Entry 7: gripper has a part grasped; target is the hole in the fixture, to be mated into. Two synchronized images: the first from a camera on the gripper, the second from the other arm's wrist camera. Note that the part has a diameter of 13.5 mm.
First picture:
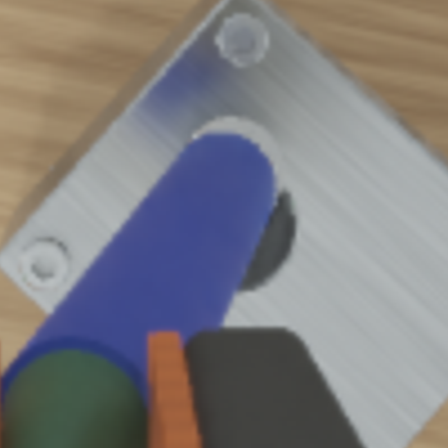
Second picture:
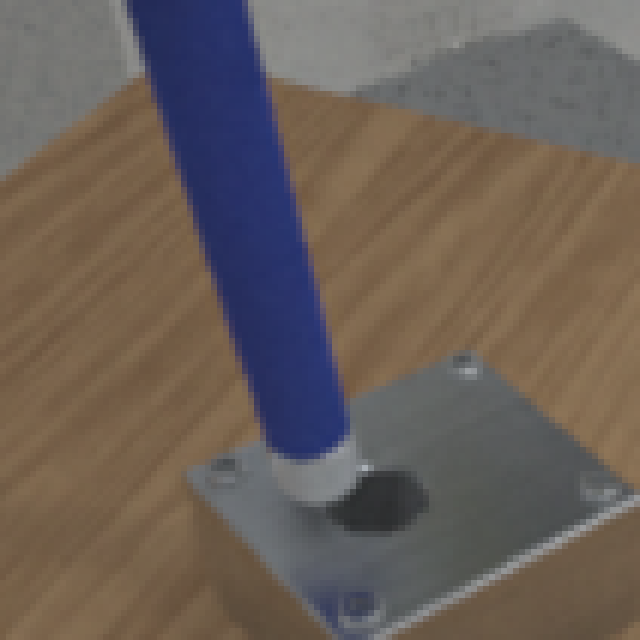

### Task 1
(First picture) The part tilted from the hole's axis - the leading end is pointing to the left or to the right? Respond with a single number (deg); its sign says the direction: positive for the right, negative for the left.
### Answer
9
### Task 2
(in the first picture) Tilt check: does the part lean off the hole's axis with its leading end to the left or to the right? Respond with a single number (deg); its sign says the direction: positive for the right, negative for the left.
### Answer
9
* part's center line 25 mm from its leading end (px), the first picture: (209, 209)
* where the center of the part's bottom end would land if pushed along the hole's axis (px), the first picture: (233, 160)
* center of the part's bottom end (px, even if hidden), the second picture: (320, 474)
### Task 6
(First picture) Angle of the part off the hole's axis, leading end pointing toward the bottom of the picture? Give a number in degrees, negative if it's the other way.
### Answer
0
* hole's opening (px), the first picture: (235, 226)
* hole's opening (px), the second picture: (375, 498)
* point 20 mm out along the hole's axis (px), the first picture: (240, 265)
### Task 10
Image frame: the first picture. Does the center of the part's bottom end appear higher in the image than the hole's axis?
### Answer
yes
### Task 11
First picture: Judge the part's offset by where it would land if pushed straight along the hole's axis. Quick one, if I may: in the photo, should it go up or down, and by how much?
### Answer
Down, 8.7 mm
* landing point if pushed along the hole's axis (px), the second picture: (323, 492)
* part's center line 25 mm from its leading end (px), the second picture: (290, 370)
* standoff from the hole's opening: 4.0 mm
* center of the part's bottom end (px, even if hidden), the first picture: (234, 167)
